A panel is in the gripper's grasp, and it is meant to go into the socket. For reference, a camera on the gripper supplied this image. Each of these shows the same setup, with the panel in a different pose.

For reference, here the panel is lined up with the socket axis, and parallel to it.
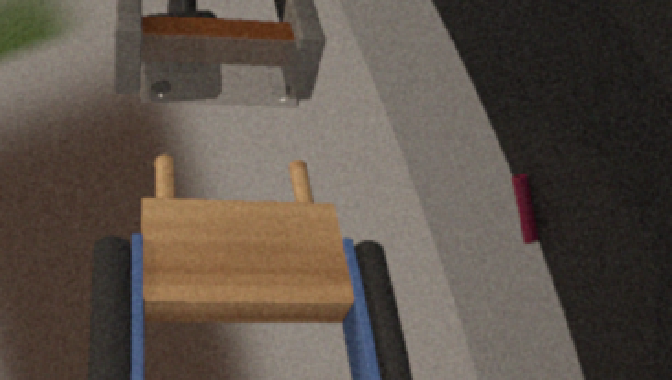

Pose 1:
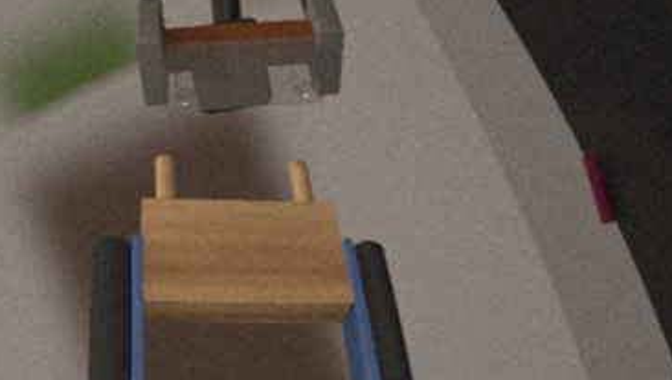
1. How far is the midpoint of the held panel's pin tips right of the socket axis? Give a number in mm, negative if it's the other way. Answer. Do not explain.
-5
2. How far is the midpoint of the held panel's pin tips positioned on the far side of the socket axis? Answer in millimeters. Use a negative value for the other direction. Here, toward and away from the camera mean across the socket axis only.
-2
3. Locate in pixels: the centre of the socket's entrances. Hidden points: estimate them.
(245, 92)

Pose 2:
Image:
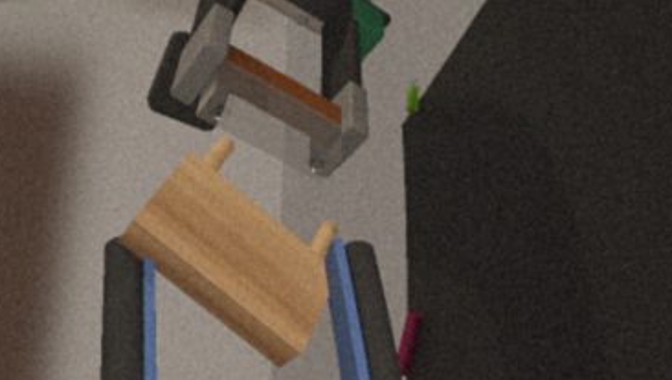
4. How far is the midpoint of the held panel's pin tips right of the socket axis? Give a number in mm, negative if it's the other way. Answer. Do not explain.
3
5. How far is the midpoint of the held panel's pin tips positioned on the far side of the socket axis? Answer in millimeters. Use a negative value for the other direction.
-12
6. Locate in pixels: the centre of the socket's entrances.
(270, 138)

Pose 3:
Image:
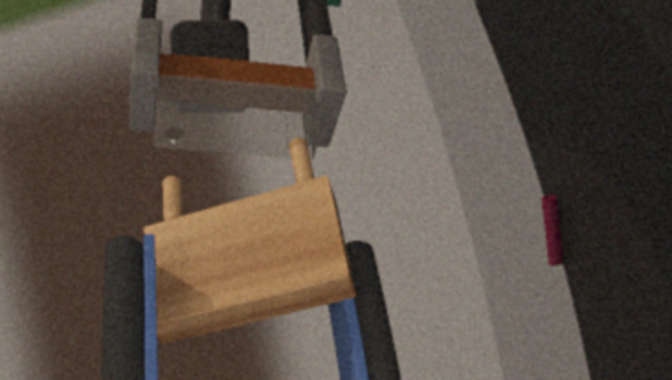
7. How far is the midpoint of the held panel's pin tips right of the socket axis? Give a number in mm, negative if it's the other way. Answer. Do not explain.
-1
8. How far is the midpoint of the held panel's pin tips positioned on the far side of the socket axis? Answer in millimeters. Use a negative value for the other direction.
-7
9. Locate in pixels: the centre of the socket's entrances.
(236, 140)
